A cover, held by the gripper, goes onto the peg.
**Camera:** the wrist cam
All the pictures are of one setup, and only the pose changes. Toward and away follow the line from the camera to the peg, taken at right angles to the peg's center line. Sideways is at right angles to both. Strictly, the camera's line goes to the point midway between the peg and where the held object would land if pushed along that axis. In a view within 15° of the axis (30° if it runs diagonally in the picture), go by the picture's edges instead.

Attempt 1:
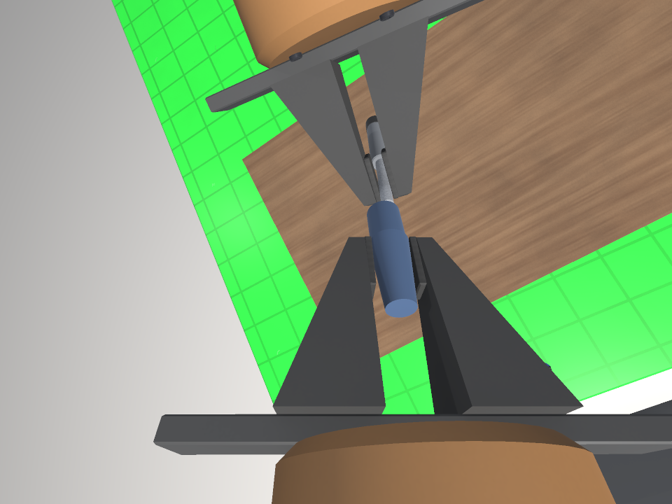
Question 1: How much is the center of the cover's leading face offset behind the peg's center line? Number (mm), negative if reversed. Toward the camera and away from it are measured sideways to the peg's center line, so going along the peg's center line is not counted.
-2.6
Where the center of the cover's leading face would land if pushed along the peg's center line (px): (381, 201)

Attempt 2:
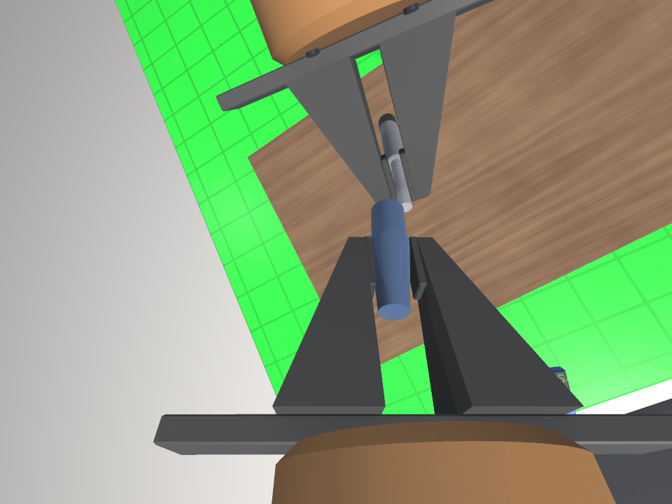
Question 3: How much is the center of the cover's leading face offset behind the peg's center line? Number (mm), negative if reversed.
-2.9
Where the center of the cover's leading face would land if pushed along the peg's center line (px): (386, 206)

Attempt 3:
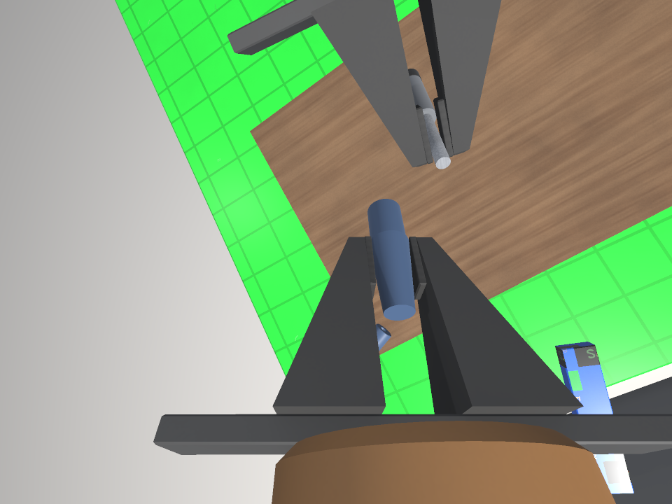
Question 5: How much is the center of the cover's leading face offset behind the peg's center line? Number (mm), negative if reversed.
+9.6
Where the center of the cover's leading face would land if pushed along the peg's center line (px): (382, 201)

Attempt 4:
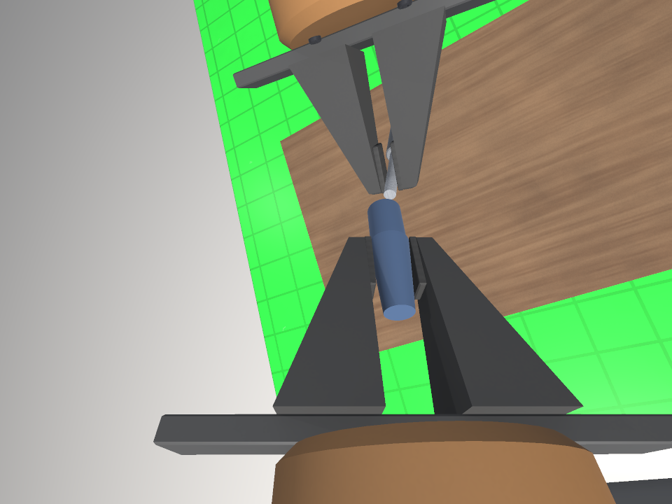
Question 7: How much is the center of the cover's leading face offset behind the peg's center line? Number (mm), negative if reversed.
-1.3
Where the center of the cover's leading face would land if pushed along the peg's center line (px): (386, 191)
